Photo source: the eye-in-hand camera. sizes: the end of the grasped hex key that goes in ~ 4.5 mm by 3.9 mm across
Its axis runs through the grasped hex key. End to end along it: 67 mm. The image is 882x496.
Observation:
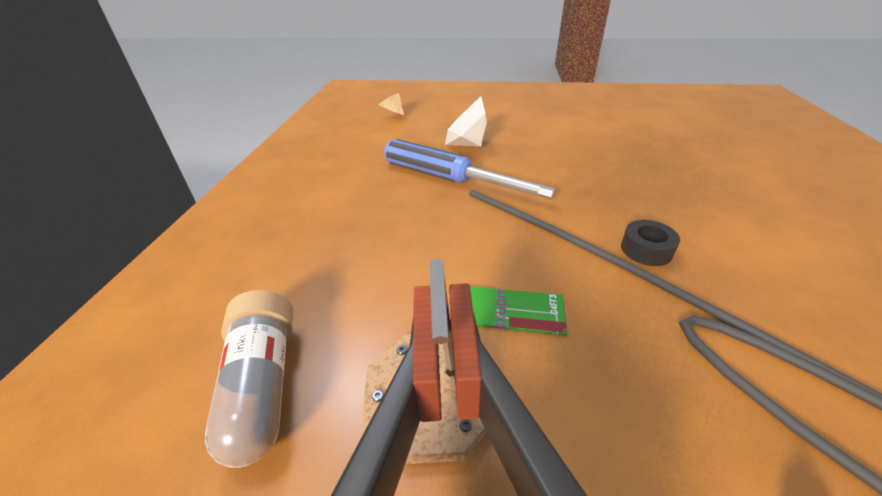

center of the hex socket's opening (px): [451, 371]
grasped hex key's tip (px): [451, 366]
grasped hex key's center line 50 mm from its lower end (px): [441, 297]
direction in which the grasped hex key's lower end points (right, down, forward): [0.08, 0.66, 0.75]
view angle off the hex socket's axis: 33°
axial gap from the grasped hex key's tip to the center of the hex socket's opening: 4.0 mm
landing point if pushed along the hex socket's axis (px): [451, 371]
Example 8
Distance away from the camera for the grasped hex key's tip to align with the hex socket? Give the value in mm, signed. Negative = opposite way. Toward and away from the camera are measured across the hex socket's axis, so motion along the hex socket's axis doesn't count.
+0.2
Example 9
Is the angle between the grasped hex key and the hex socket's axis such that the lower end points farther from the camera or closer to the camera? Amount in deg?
farther, 10°
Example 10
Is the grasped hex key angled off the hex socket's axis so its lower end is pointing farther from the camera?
yes
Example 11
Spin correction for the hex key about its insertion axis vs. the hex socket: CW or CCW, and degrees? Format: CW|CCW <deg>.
CW 22
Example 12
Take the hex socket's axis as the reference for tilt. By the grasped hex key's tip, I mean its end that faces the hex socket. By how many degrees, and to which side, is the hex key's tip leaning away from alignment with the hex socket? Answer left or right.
3 degrees, right
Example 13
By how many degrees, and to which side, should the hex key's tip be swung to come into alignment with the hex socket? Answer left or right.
3 degrees, left
